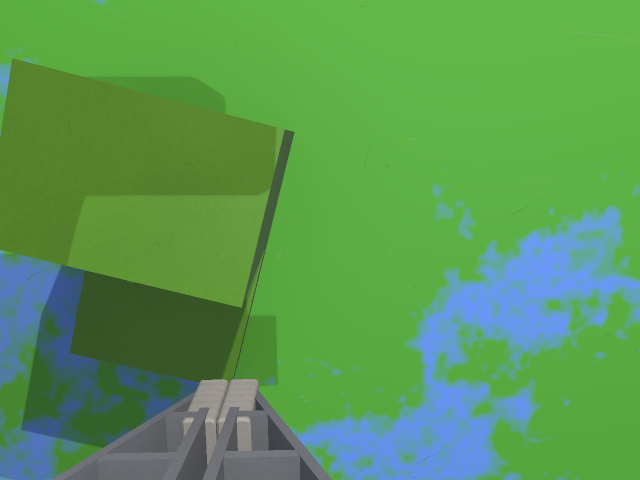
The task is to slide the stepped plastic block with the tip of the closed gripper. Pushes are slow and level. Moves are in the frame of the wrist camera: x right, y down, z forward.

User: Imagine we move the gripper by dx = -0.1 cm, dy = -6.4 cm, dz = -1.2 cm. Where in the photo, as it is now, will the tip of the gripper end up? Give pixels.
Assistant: (216, 137)

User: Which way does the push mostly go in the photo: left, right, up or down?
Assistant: up

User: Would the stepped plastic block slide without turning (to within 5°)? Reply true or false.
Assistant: false

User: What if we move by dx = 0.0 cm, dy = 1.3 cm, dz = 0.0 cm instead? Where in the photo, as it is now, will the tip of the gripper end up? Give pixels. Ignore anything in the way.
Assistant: (230, 465)

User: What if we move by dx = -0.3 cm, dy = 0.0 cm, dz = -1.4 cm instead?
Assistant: (207, 433)

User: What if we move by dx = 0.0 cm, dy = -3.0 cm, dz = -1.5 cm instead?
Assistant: (218, 293)

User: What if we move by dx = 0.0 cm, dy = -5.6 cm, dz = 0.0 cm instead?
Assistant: (230, 182)

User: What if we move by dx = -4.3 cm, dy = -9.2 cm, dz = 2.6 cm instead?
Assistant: (96, 66)

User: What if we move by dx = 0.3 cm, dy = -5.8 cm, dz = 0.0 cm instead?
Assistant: (242, 172)

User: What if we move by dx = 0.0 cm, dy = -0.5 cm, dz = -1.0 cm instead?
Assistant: (223, 406)

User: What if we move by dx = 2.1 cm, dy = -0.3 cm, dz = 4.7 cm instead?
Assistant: (318, 359)
